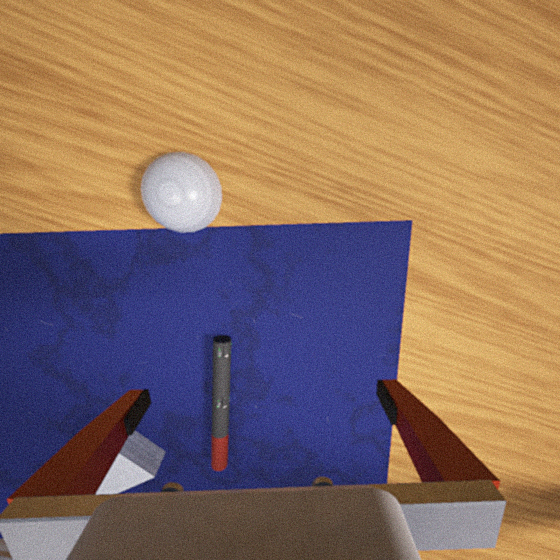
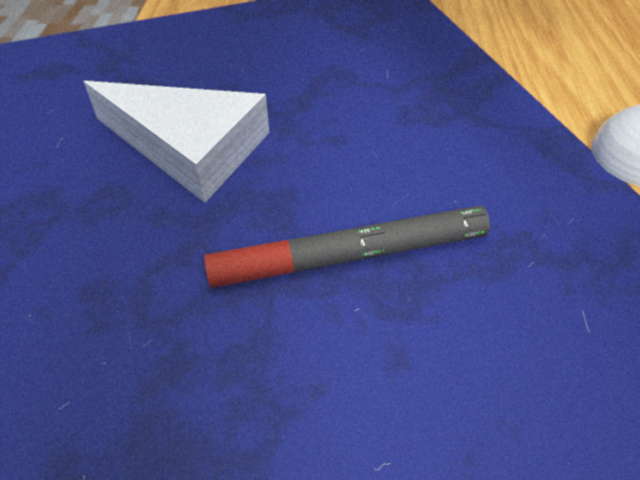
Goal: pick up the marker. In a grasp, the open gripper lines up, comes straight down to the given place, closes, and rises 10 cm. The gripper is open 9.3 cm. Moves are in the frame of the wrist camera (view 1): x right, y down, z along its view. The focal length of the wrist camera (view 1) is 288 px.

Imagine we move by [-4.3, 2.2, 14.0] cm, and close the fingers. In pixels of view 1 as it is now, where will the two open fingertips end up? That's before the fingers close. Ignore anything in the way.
[172, 357] and [276, 352]

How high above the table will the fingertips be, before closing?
0.5 cm

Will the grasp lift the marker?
Yes.
